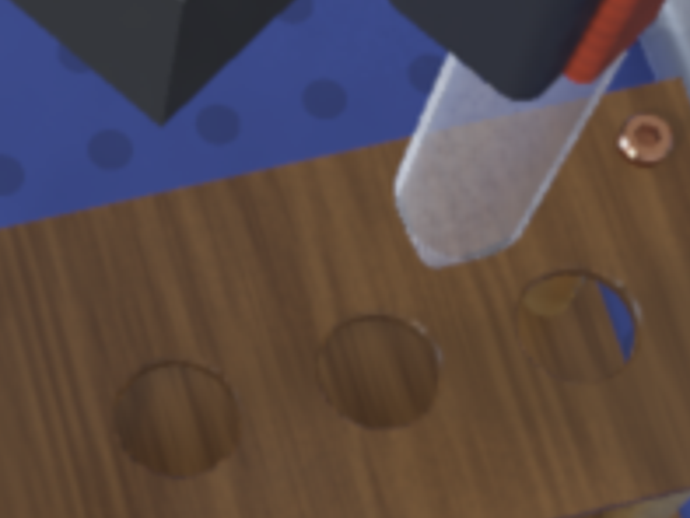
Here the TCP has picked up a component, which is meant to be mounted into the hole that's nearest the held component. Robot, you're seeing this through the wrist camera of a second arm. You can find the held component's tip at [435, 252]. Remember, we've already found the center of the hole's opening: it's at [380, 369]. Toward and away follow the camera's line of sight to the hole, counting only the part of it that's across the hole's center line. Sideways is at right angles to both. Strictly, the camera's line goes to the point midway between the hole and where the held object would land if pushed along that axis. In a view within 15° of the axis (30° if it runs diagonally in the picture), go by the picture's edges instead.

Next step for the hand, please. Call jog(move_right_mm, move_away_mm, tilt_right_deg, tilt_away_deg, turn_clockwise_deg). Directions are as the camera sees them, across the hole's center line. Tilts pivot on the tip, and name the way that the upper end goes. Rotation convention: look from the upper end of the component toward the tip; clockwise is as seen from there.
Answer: jog(0.2, -0.2, 0, 0, 0)
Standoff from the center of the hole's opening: 21.0 mm
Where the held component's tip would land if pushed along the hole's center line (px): [378, 366]
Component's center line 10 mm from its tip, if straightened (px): [468, 186]
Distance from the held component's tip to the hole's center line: 0.3 mm
